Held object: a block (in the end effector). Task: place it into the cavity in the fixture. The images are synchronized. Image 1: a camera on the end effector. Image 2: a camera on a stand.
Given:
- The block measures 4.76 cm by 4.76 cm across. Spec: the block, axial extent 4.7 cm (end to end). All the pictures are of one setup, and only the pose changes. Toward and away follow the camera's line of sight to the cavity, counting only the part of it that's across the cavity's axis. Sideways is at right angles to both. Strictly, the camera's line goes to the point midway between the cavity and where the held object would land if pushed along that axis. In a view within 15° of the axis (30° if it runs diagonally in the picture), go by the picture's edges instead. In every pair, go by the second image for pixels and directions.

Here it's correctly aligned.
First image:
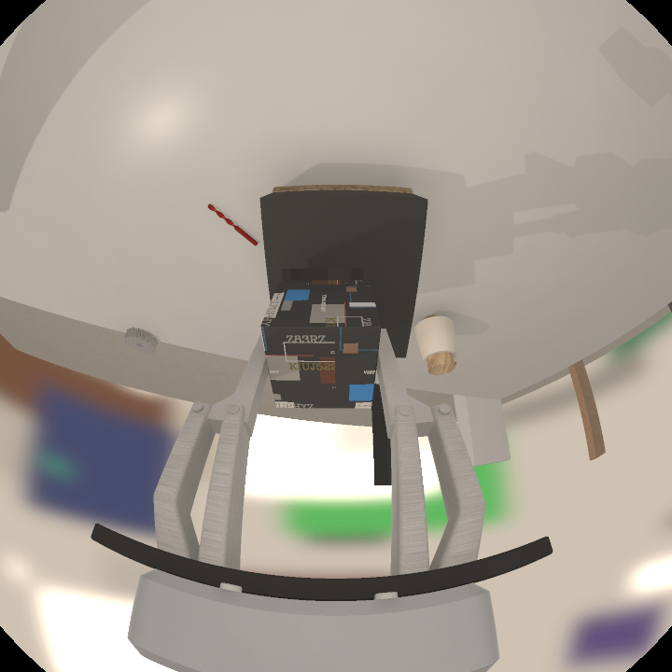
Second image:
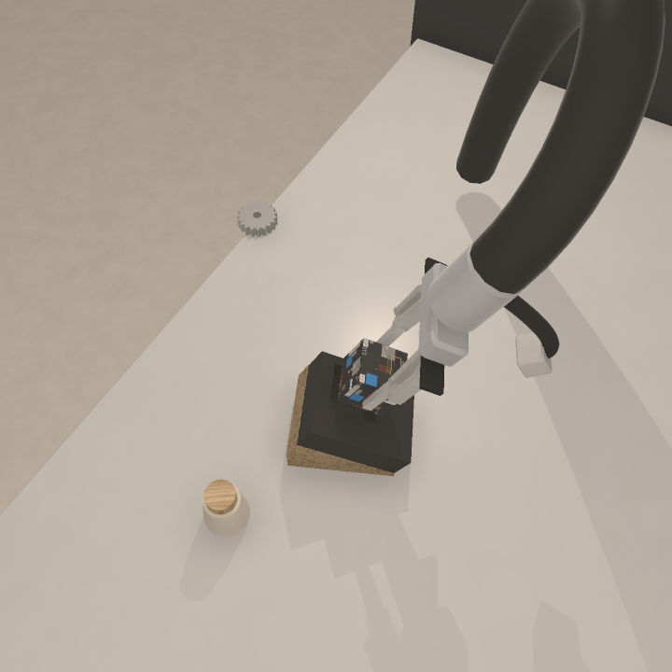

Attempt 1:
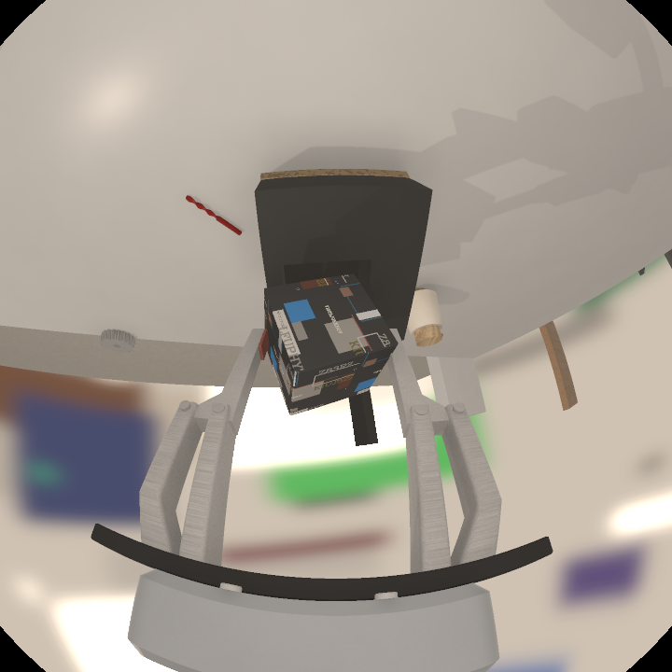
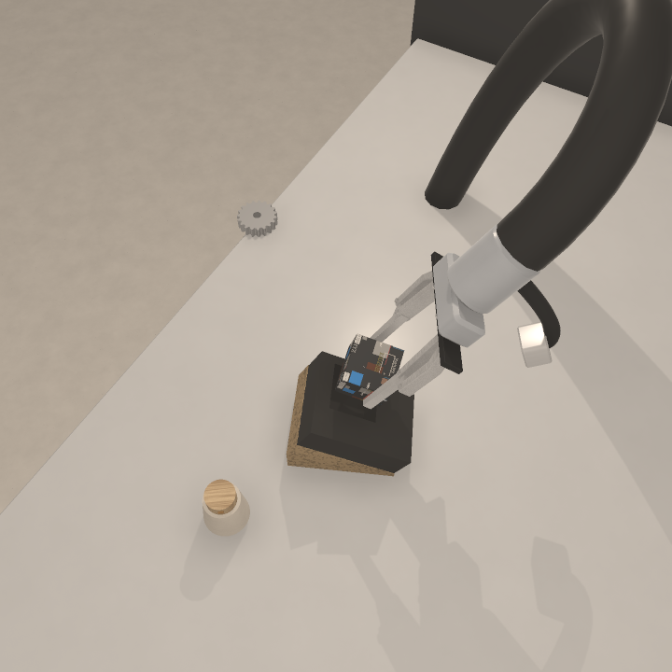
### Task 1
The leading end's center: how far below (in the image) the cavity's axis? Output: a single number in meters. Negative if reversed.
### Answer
-0.0061
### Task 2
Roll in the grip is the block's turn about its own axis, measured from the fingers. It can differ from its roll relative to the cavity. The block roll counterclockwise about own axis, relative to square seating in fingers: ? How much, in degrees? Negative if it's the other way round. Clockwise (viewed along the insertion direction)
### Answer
-12
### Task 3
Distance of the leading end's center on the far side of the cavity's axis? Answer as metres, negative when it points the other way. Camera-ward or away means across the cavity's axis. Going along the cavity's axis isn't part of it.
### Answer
+0.0123
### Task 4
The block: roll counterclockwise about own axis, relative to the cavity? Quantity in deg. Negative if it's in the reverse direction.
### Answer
-7
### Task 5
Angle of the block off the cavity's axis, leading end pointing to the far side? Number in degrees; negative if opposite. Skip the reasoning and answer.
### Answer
+21
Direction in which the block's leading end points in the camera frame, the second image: [-0.16, 0.28, 0.95]
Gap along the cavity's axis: 0.0127 m
